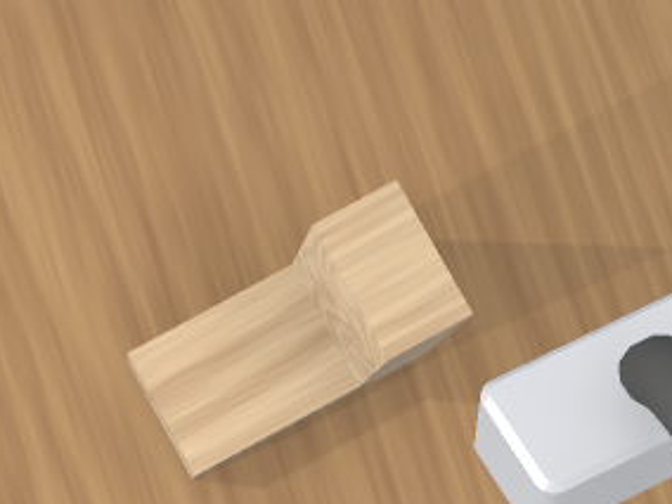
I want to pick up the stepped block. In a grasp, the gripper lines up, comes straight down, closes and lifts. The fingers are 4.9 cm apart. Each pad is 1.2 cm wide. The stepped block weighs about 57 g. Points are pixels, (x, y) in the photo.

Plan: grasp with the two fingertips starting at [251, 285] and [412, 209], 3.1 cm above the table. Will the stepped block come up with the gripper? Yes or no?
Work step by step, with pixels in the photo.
Way in: clear.
The fingers overlap it by 3.3 cm from their tips.
Width at the pads: 2.4 cm
Once gripped, the pads press on it head-on.
Weight: about 57 g
Center of mass: [324, 322], 2.2 cm horizontally from the middle of where it's gripped
The pads can hold that.
Answer: Yes
